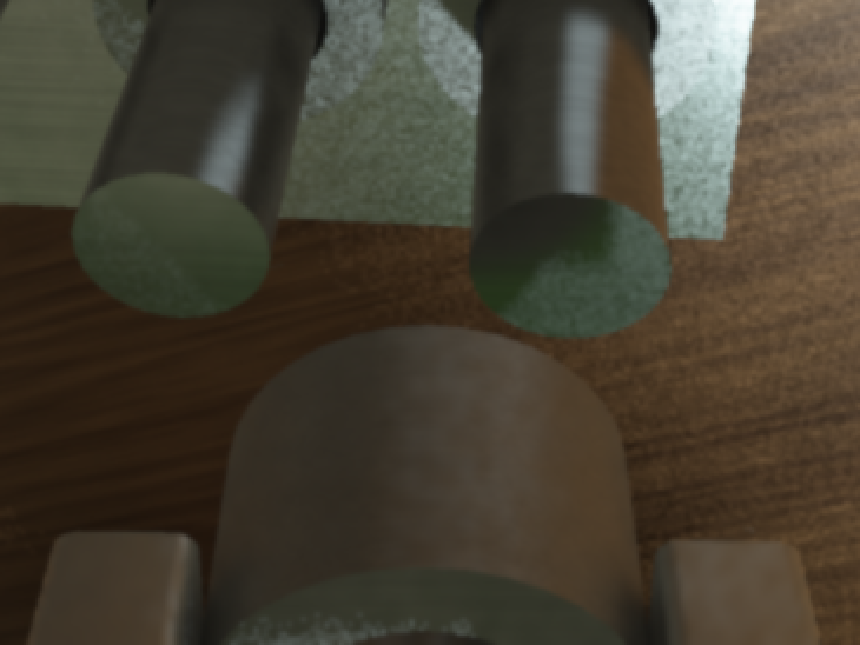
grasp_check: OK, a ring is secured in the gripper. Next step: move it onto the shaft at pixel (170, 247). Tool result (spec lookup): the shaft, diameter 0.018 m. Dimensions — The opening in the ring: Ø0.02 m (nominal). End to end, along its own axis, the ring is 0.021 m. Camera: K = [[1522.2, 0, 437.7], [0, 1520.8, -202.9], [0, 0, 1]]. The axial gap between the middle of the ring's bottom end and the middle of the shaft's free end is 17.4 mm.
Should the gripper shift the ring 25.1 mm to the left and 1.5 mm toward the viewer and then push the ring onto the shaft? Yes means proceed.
No. Tilt the ring's back end 3° to the left and 5° away from the viewer, pivoting on its leading end. Then make that move, and guide it straight on.
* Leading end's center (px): x=427, y=472
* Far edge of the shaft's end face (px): x=162, y=315
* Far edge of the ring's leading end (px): x=396, y=604
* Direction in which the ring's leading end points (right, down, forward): [0.00, -0.42, 0.91]
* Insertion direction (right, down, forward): [0.06, -0.49, 0.87]
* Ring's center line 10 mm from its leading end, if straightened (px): x=418, y=588
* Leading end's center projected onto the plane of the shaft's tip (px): x=440, y=305
